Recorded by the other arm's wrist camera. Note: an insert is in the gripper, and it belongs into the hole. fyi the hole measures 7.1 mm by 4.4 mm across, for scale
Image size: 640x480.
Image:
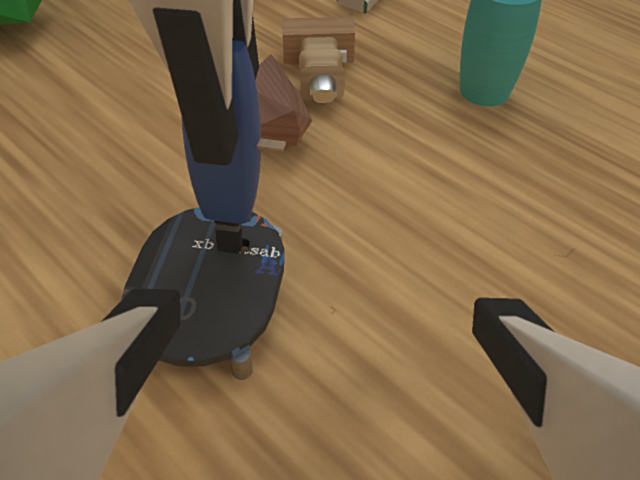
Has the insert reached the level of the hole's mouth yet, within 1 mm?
yes
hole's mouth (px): (234, 244)
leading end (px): (229, 248)

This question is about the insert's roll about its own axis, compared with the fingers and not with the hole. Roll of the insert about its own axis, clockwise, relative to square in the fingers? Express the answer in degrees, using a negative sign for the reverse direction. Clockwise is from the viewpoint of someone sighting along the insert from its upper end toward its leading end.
+1

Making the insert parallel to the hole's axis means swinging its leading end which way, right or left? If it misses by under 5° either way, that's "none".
none

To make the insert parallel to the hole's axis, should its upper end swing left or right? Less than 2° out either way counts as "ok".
left
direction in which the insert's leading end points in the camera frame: [-0.04, 0.77, 0.64]

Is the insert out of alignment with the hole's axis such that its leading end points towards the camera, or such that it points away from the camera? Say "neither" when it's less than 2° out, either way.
towards
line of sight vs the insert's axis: 50°

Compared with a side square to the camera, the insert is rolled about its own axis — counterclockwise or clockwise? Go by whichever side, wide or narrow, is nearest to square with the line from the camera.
clockwise
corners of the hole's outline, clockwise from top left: (223, 236), (250, 239), (246, 252), (219, 249)
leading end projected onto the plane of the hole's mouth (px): (229, 249)
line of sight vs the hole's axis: 41°
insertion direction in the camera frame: [-0.01, 0.66, 0.75]

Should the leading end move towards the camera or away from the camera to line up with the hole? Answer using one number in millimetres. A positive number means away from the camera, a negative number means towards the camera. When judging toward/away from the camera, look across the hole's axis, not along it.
+1

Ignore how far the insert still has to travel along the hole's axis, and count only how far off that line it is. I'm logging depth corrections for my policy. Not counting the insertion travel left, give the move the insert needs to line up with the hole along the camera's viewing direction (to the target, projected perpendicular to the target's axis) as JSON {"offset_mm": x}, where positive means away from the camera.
{"offset_mm": 1}

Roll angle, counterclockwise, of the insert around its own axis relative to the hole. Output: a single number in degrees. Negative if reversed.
-1

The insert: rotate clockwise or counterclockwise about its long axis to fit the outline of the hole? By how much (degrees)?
counterclockwise, 1°
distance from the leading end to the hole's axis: 2 mm
